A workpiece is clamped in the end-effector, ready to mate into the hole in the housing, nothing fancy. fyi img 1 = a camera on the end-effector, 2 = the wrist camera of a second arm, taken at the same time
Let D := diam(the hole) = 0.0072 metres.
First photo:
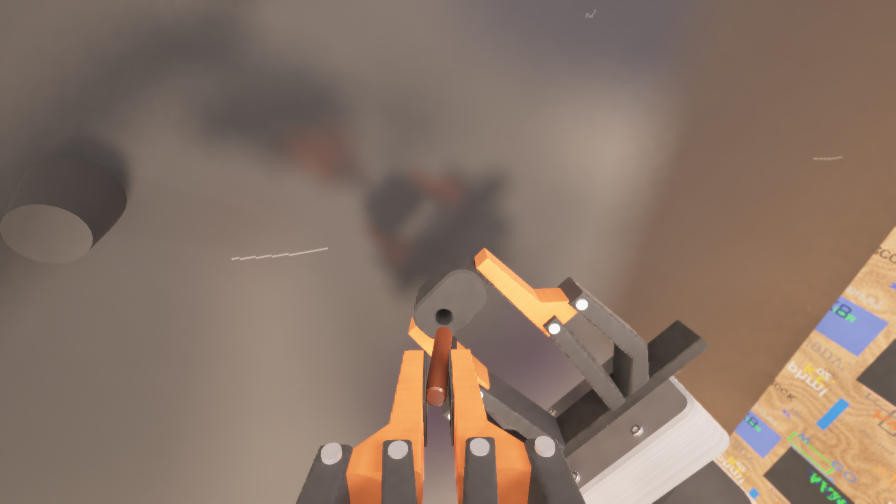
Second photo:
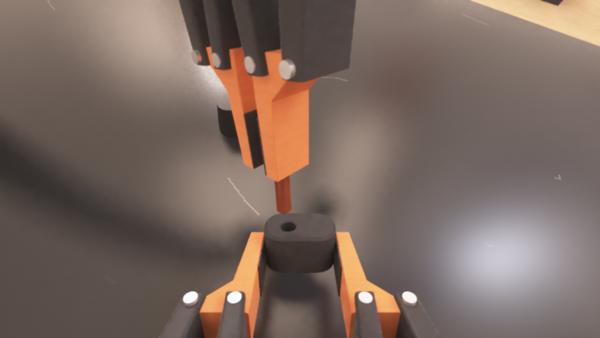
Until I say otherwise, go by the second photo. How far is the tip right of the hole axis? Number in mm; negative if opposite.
-2
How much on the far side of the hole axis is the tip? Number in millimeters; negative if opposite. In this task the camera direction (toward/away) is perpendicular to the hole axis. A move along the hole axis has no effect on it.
-2
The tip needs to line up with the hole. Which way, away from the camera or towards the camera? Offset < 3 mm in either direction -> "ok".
ok
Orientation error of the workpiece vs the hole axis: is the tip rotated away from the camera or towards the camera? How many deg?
Towards, 2°
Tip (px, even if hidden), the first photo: [443, 333]
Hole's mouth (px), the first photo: [443, 317]
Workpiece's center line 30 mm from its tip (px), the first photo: [437, 378]
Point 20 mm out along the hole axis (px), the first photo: [443, 341]
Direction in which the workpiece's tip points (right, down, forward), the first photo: [0.05, -0.27, 0.96]
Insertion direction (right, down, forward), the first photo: [0.00, -0.27, 0.96]
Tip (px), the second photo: [284, 210]
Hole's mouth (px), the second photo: [288, 226]
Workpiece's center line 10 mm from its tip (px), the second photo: [282, 190]
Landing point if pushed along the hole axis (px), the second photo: [284, 228]
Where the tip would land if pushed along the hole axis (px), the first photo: [444, 322]
